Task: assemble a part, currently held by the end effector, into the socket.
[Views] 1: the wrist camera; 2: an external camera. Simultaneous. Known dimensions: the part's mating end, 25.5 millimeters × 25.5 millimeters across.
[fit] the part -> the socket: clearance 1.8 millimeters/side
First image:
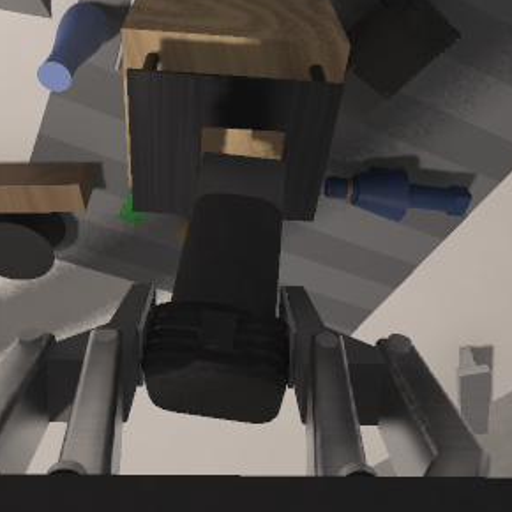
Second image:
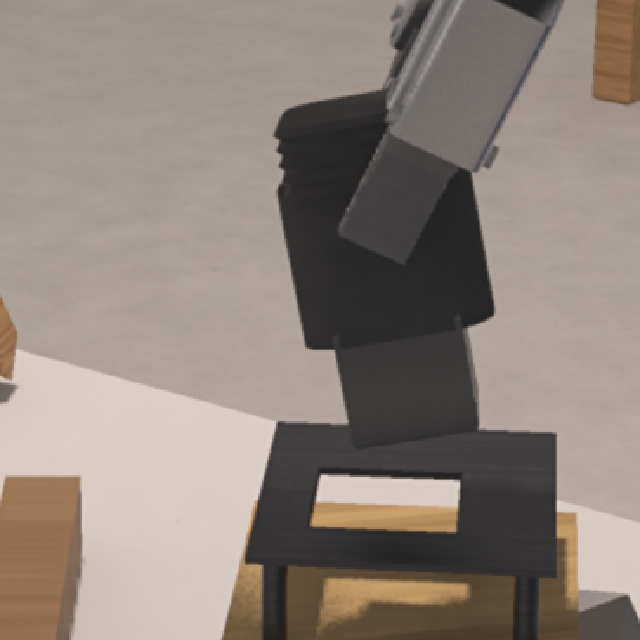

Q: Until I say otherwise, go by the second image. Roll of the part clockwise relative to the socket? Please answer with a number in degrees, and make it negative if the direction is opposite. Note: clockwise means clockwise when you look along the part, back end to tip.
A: -2
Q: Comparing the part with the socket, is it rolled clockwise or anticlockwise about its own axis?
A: anticlockwise
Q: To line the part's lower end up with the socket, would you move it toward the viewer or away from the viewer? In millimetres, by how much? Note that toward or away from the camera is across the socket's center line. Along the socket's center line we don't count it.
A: 0.5 mm away
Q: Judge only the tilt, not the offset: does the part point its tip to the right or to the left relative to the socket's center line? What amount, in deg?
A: 11 degrees right
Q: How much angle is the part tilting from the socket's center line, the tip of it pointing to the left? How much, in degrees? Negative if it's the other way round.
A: -11
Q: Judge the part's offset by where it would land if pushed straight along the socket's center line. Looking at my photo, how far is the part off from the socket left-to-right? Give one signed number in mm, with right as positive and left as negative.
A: +6.0 mm
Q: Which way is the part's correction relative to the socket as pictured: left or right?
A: Left
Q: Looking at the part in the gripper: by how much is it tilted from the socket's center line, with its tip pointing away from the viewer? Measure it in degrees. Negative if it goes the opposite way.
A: -7
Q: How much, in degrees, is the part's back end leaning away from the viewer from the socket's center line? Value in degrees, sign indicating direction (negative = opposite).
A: 7
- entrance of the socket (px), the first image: (240, 164)
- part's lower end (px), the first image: (243, 181)
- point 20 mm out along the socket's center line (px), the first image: (241, 201)
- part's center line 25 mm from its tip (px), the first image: (233, 246)
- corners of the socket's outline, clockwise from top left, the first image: (201, 127), (286, 133), (275, 197), (198, 192)
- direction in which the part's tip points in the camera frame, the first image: [0.12, -0.70, 0.70]
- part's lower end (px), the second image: (417, 424)
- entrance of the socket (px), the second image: (386, 498)
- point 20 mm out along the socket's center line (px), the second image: (388, 407)
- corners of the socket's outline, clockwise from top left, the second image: (320, 468), (460, 473), (455, 531), (309, 524)
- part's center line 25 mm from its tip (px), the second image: (396, 305)
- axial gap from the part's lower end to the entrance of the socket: 16.8 mm
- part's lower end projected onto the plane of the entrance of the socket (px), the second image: (416, 500)
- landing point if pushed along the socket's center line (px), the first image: (242, 150)
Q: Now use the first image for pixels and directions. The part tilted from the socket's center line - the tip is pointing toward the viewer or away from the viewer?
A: toward
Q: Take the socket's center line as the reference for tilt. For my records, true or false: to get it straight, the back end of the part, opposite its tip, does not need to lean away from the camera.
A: True
